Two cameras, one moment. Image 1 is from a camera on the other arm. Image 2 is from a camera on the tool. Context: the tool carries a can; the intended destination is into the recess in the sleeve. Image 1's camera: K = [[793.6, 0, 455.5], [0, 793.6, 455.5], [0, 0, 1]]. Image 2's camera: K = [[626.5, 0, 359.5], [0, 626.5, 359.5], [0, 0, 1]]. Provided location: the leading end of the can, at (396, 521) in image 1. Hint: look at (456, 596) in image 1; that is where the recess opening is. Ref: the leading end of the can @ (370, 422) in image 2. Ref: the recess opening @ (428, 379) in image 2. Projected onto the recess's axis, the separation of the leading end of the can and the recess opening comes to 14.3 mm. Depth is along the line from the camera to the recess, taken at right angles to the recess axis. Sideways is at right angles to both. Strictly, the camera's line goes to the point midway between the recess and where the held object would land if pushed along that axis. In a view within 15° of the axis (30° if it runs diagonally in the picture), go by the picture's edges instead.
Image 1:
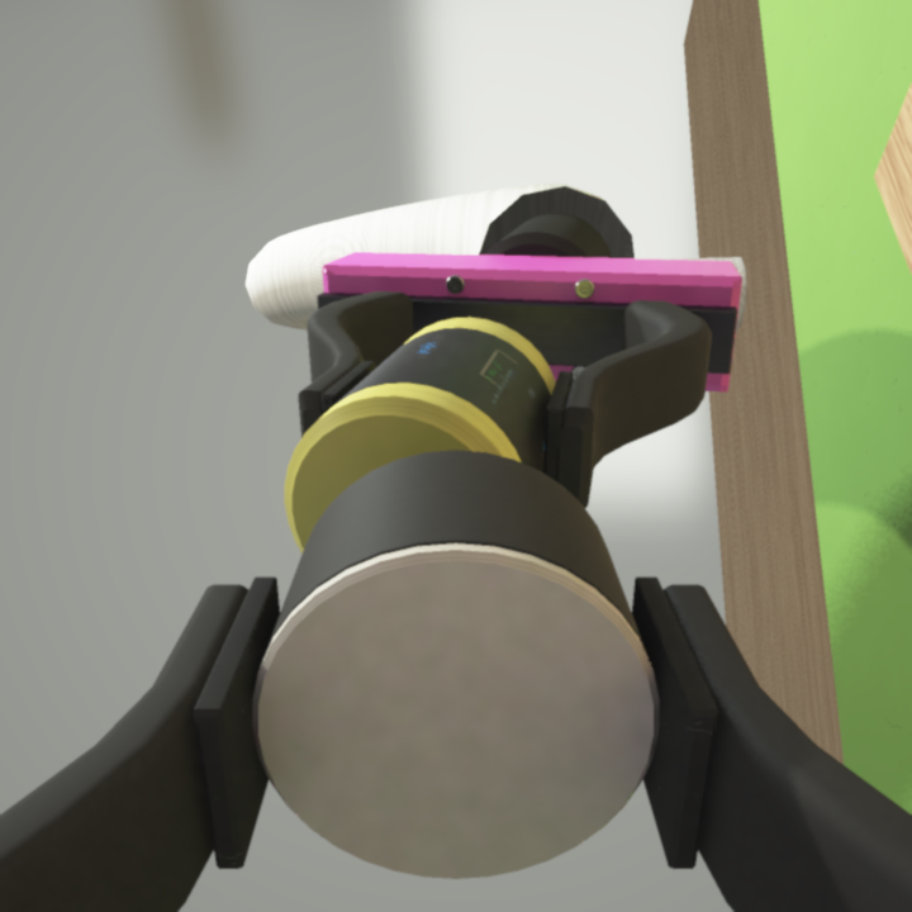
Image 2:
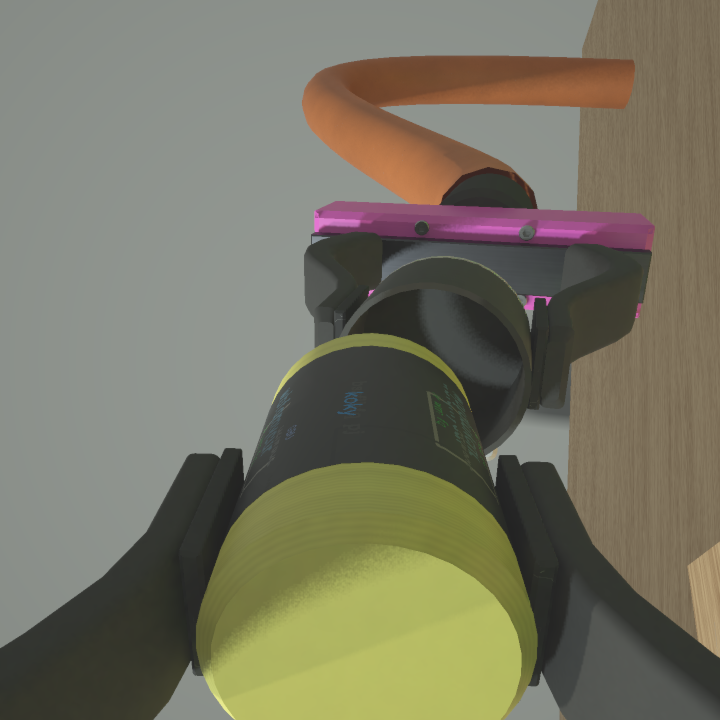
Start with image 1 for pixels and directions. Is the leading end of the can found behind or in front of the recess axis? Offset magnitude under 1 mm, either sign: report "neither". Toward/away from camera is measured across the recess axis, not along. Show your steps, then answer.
Leading end at (396, 521), recess at (456, 596)
Gap along the axis ≈ 14.3 mm
Pushed straight in, it lands at (388, 574)
Its miss has a component of 17.2 px toward the viewer
Scale that way ≈ 7.19 px/mm
Offset = 17.2 / 7.19 = 2.4 mm
=> In front

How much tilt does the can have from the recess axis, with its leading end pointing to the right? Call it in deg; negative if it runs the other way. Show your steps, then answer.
Leading end at (396, 521)
50 mm back along its center line: (469, 406)
If it were straight, that would be at (414, 406)
The difference has a component of 55.2 px to the right
At about 5.14 px/mm, that's 55.2 / 5.14 = 10.7 mm
Its tail end leans asin(10.7 / 50) = 12° that way, so its leading end points to the left
=> -12

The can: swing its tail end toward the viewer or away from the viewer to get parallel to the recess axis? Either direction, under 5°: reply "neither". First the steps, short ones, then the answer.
Leading end at (396, 521)
50 mm back along its center line: (469, 406)
If it were straight, that would be at (414, 406)
The difference has a component of 6.4 px toward the viewer
At about 4.89 px/mm, that's 6.4 / 4.89 = 1.3 mm
Its tail end leans asin(1.3 / 50) = 1° that way, so its leading end points away from the viewer
=> neither

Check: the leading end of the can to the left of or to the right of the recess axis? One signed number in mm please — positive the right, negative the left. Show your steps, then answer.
Leading end at (396, 521), recess at (456, 596)
Gap along the axis ≈ 14.3 mm
Pushed straight in, it lands at (388, 574)
Its miss has a component of 68.9 px to the left
Scale that way ≈ 8.29 px/mm
Offset = 68.9 / 8.29 = 8.3 mm
=> -8.3

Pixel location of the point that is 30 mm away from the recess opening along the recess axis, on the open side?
(456, 494)

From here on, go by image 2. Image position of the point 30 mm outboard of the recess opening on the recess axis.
(400, 457)

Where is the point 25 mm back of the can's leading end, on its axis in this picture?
(368, 506)

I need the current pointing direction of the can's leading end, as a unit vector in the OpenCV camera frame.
[0.03, -0.38, 0.93]

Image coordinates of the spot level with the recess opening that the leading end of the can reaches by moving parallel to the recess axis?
(387, 389)

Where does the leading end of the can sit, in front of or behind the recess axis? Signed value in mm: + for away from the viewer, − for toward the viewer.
5.6

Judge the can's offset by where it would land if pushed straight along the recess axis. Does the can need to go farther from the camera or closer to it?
Closer to the camera, by 5.6 mm.
